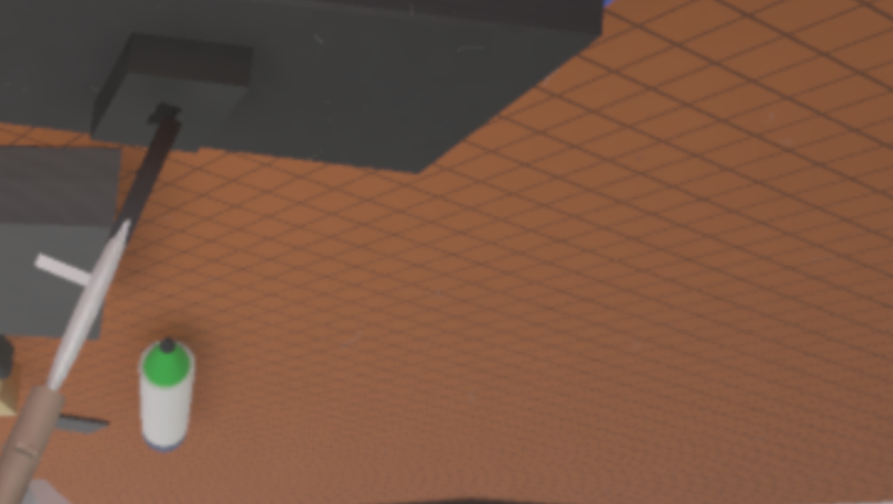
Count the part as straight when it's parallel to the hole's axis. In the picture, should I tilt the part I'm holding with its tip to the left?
Yes
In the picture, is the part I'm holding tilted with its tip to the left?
No
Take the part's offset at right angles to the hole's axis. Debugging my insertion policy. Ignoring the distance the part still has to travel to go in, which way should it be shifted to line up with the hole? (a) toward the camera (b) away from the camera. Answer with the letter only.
b
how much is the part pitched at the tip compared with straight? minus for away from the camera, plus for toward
+2.7°
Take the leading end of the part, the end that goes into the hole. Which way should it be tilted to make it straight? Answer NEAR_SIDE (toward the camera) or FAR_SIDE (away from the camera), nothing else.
FAR_SIDE
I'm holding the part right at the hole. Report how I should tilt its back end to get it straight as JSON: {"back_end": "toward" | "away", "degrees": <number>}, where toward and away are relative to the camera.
{"back_end": "toward", "degrees": 2.7}
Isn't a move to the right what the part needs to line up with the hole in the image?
No
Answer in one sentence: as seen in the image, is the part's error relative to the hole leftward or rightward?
Its error is rightward.
